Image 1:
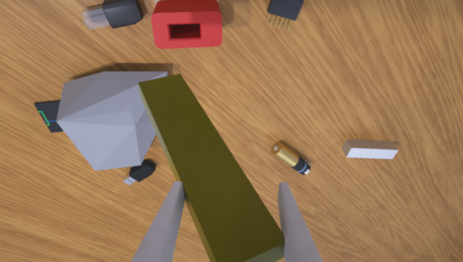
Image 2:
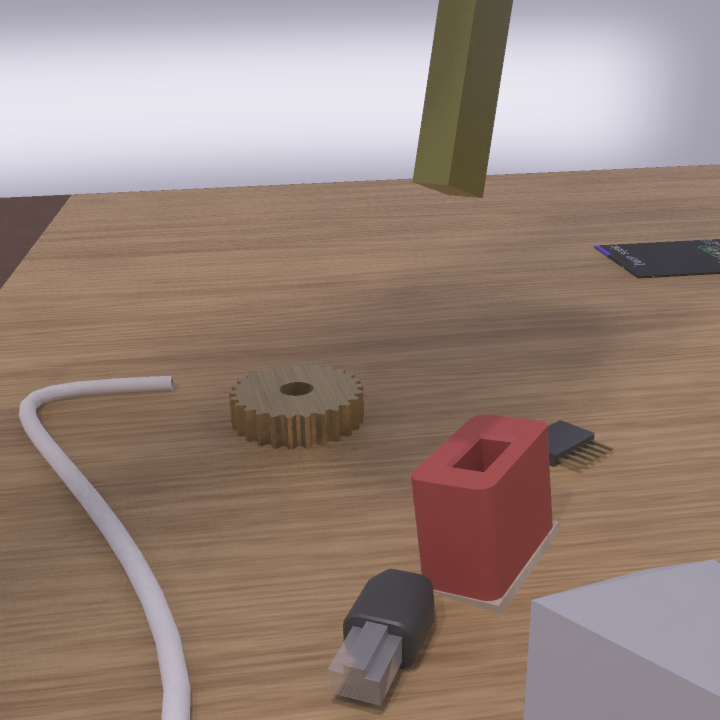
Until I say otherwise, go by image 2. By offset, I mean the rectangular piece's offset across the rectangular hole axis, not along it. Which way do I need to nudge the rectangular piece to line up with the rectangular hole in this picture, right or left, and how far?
Right, 2.7 mm
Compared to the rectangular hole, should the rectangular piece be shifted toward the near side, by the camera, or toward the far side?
Toward the far side, 9.1 mm.
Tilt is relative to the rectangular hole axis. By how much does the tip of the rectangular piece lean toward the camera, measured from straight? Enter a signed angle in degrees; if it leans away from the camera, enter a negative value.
15°
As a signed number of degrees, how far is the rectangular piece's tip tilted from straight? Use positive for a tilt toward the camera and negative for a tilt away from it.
+15°
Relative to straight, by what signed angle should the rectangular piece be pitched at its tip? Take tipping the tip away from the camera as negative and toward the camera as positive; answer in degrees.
-15°
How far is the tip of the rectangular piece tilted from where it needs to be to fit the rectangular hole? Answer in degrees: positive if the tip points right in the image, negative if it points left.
-13°
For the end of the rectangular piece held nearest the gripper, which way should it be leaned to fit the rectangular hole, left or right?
left
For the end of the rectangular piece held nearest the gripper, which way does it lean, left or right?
right
